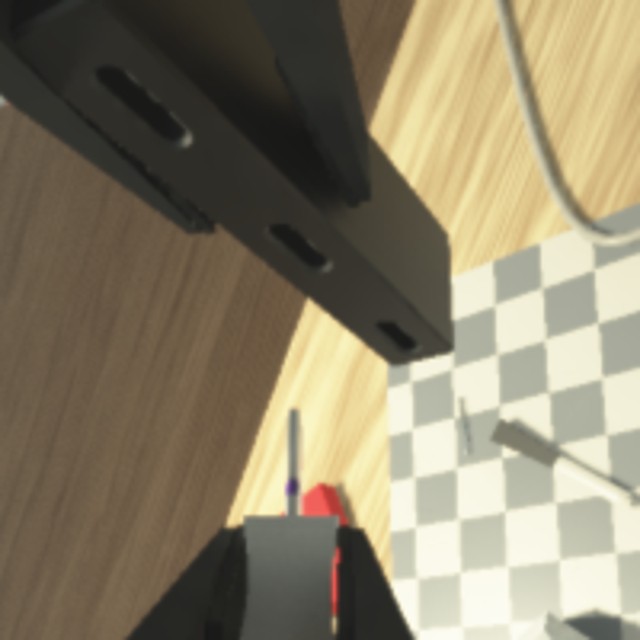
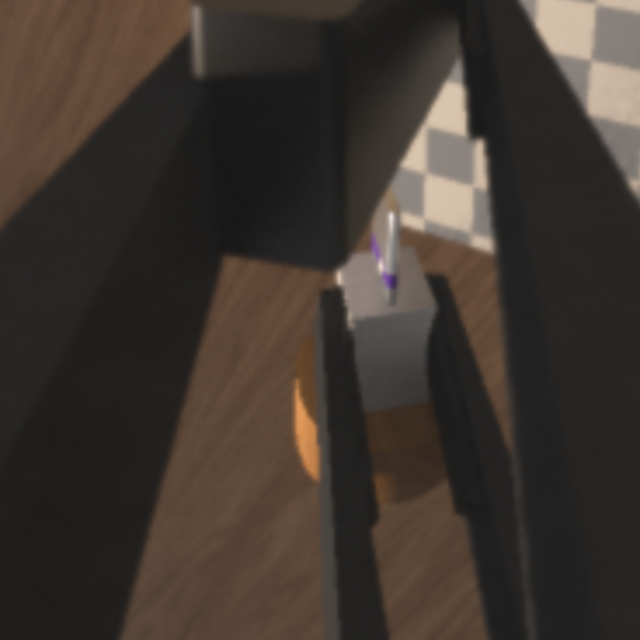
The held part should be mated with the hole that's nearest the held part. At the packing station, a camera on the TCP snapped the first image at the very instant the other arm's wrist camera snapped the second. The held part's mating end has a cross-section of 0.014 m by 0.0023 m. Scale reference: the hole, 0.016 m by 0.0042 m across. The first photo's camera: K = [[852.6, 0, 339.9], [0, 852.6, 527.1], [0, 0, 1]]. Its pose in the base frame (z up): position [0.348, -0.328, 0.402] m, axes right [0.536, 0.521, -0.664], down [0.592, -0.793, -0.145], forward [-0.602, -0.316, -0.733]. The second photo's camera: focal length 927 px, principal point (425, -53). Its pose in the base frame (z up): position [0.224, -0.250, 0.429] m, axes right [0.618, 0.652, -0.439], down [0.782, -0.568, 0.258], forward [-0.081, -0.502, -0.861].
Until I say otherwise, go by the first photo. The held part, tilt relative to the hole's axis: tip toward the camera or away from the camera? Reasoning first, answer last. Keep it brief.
If it were straight, the held part would be seen about 69° from end-on
It's seen about 73° from end-on
Its rear end leans 73 - 69 = 4° away from the camera, so its tip points toward the camera
Answer: toward
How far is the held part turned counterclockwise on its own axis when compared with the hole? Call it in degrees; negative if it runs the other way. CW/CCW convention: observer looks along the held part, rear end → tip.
-29
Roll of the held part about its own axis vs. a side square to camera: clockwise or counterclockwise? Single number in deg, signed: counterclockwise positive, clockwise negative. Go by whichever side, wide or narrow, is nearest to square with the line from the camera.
4
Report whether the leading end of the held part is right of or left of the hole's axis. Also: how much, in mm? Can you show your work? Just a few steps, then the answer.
Tip at (295, 419), hole at (299, 250)
Gap along the axis ≈ 28.7 mm
Pushed straight in, it lands at (296, 274)
Its miss has a component of 2.2 px left
Scale that way ≈ 5.5 px/mm
Offset = 2.2 / 5.5 = 0.4 mm
Answer: 0.4 mm left
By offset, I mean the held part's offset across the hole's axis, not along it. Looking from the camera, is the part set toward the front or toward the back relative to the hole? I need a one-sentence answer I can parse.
It is set toward the back.
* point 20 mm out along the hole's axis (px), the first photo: (298, 354)
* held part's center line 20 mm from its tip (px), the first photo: (293, 529)
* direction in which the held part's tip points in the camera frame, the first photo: [0.01, -0.99, 0.17]
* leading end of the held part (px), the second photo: (387, 193)
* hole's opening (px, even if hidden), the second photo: (405, 64)
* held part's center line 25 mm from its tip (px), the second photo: (382, 306)
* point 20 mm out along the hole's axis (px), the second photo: (403, 172)
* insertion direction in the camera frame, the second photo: [0.02, -0.96, -0.27]
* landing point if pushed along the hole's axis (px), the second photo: (389, 46)
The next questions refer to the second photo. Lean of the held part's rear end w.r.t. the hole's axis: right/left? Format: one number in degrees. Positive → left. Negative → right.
2
